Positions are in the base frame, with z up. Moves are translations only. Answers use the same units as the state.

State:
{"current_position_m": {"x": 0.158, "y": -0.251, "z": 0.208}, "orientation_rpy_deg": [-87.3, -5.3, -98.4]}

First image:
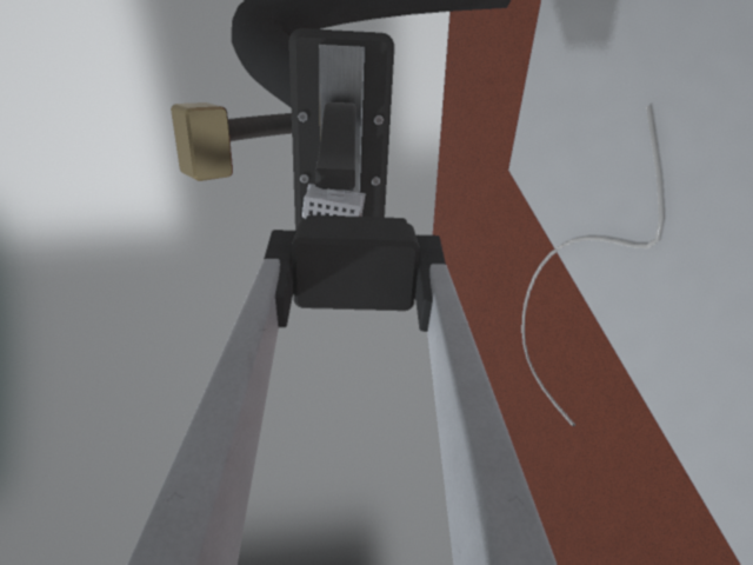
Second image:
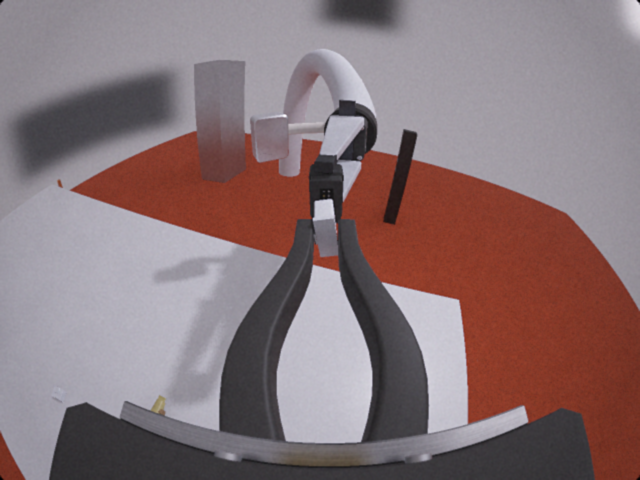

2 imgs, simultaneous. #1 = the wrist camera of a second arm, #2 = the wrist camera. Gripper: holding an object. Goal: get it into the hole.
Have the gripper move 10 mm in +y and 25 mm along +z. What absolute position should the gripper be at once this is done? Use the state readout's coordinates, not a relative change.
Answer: {"x": 0.158, "y": -0.241, "z": 0.233}
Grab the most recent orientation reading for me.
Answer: [-87.3, -5.3, -98.4]
